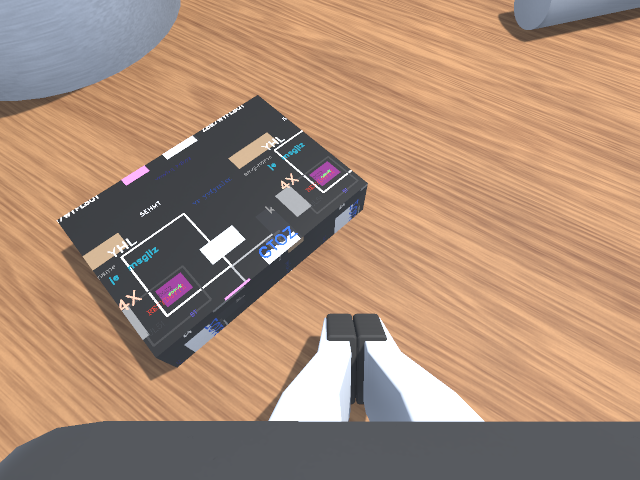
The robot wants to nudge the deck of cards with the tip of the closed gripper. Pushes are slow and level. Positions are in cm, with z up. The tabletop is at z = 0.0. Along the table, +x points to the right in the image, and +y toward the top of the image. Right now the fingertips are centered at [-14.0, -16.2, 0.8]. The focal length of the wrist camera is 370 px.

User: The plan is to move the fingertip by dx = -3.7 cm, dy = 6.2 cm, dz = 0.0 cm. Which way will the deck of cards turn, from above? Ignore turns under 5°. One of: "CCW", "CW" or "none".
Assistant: CCW
